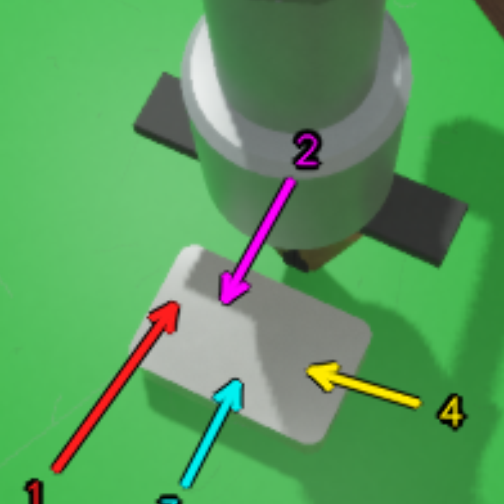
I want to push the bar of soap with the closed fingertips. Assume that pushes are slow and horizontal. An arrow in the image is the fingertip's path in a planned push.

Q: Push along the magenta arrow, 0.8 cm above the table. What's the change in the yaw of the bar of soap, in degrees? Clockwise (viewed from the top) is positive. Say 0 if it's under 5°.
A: -12

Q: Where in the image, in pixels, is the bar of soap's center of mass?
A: (252, 350)

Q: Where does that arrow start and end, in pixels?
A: From (290, 181) to (225, 299)
